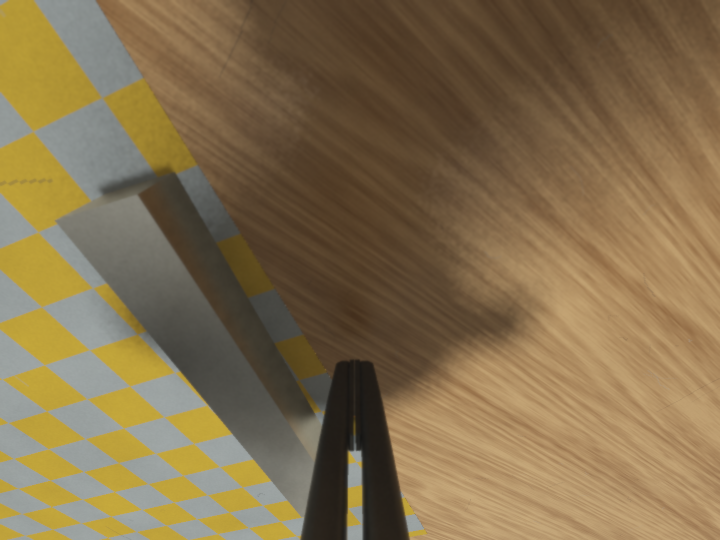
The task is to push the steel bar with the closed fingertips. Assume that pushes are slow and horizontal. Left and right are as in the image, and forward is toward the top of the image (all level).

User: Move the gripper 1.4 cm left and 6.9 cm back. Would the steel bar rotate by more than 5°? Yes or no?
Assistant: Yes
